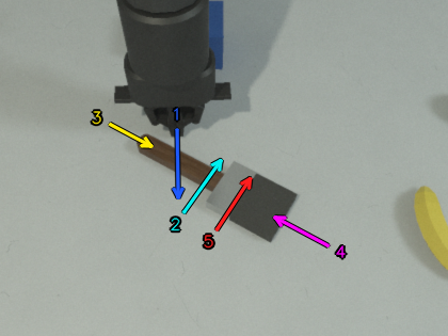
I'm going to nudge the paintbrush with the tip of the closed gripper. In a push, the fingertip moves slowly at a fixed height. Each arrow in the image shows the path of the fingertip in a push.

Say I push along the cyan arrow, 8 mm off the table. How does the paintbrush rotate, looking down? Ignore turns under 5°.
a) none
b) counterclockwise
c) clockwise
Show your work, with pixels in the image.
The push goes from (184, 212) to (220, 160).
In the image, it goes mostly up.
The center of mass is at (224, 186).
The push's line passes left of the center of mass.
Pushing up, left of the center of mass, turns it clockwise.
Answer: c
